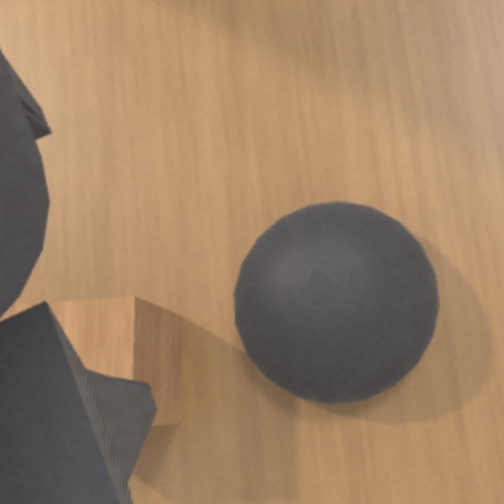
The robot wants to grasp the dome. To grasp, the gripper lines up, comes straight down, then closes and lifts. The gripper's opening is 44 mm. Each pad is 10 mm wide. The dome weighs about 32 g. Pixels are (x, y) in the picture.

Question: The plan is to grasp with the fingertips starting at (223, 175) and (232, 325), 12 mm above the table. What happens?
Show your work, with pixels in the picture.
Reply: Way in: a finger hits the dome at (244, 320).
Answer: A finger hits the dome on the way in.
